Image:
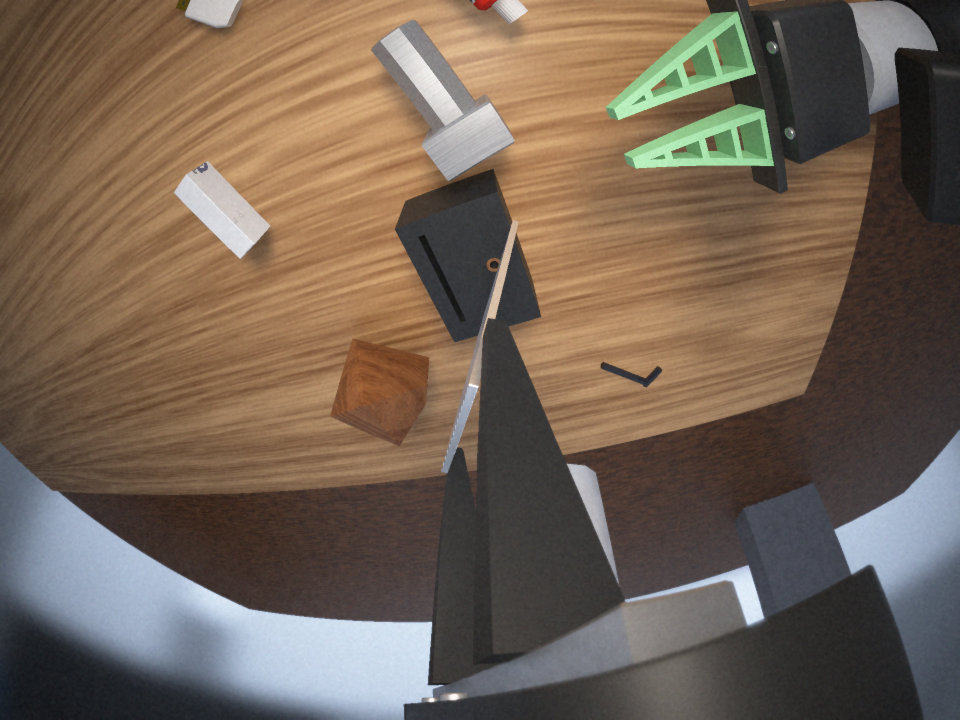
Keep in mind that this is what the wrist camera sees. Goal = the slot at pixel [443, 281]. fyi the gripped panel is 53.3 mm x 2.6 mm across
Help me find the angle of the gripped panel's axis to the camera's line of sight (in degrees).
35
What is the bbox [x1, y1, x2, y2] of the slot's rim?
[418, 234, 466, 322]
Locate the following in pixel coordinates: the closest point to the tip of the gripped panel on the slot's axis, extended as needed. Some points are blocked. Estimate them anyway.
(442, 294)
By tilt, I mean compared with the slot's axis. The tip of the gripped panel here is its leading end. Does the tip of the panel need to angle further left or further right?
Further left
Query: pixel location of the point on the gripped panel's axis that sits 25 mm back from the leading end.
(491, 304)
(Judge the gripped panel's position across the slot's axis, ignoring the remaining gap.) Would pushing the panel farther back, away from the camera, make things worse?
No
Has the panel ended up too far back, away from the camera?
No
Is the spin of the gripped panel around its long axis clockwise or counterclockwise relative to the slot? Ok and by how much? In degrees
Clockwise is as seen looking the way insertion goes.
33 deg clockwise
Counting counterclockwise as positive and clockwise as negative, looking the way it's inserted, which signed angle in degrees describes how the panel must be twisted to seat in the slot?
33°
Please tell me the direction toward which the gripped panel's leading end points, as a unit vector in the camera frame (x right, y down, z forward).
[0.18, -0.71, 0.68]
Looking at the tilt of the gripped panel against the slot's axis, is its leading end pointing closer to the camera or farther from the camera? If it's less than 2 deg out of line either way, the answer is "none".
Closer
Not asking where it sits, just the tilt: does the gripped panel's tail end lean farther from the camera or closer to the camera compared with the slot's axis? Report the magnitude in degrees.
4 deg farther
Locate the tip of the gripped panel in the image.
(500, 269)
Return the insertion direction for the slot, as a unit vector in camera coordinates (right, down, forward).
[-0.03, -0.67, 0.74]
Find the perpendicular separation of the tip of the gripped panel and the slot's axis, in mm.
29.9
